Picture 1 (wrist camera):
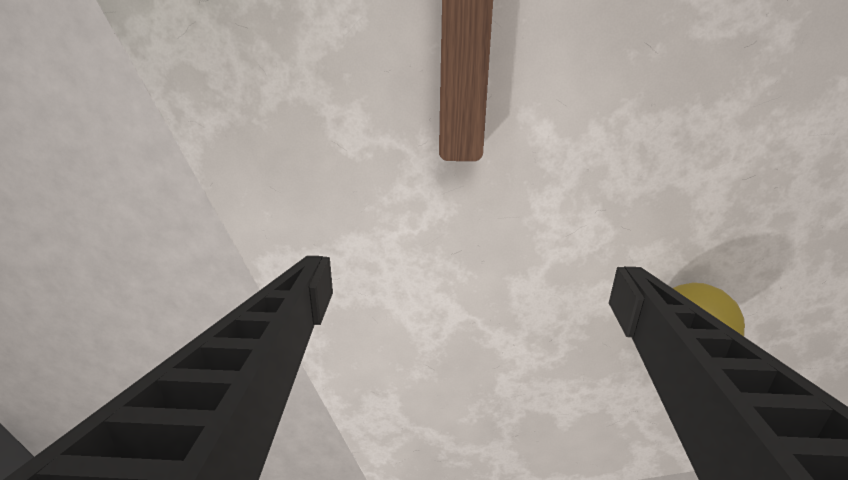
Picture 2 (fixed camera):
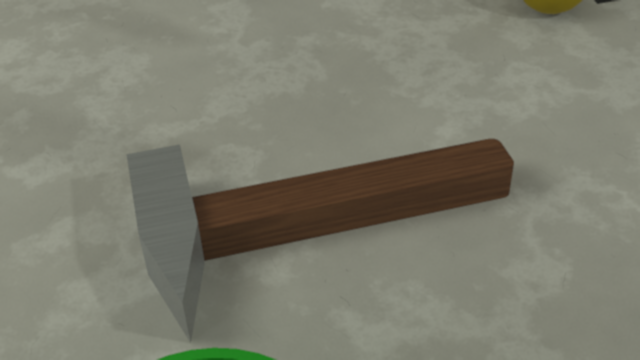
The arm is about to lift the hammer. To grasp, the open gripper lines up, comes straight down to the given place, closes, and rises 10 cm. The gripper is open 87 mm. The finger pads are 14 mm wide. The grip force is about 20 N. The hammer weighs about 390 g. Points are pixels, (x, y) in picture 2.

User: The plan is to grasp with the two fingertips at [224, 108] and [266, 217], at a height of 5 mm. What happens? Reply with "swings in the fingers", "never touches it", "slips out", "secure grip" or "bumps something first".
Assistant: bumps something first
